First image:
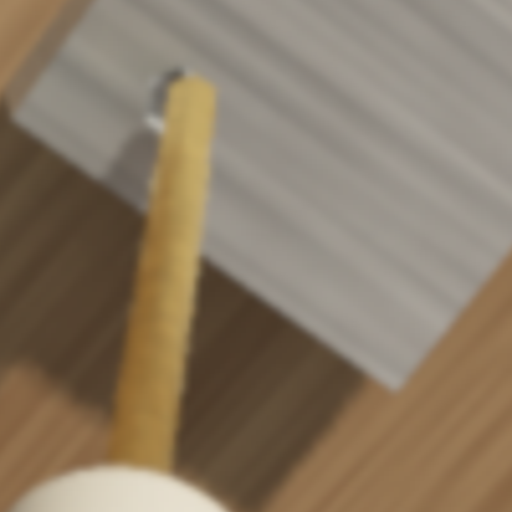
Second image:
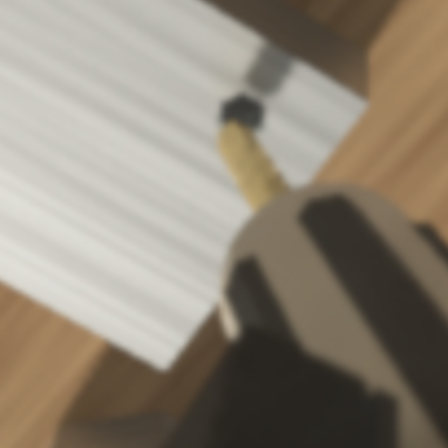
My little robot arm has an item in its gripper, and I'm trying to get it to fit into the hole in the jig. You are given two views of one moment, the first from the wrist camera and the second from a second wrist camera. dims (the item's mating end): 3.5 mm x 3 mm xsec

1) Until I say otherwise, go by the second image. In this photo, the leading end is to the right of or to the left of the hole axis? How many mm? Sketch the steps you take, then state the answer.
Leading end at [234, 139], hole at [242, 115]
Gap along the axis ≈ 2.9 mm
Pushed straight in, it lands at [235, 124]
Its miss has a component of 5.6 px to the left
Scale that way ≈ 11.29 px/mm
Offset = 5.6 / 11.29 = 0.5 mm
Final answer: 0.5 mm left
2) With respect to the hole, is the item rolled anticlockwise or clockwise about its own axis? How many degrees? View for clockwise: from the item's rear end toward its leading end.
5° anticlockwise
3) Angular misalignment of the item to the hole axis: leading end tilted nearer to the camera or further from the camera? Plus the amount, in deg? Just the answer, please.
18° further
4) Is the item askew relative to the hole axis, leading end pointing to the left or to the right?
left
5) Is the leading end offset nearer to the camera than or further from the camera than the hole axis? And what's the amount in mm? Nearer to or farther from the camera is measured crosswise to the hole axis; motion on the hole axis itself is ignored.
1.0 mm further
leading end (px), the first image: [192, 96]
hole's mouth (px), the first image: [177, 102]
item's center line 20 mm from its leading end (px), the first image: [169, 252]
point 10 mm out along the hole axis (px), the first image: [196, 132]
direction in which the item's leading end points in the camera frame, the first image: [0.14, -0.65, 0.74]
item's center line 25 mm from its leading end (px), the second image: [271, 198]
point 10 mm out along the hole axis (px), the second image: [236, 168]
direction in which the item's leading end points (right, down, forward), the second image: [-0.20, -0.13, 0.97]
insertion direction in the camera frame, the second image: [-0.03, -0.42, 0.91]
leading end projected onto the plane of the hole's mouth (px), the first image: [187, 88]
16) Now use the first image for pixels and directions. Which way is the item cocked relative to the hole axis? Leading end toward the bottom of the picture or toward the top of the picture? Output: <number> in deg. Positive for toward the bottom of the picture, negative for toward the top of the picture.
-17
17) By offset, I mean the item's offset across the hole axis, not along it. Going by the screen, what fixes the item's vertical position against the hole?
Bring it lower
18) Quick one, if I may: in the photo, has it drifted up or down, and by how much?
Up, 0.9 mm
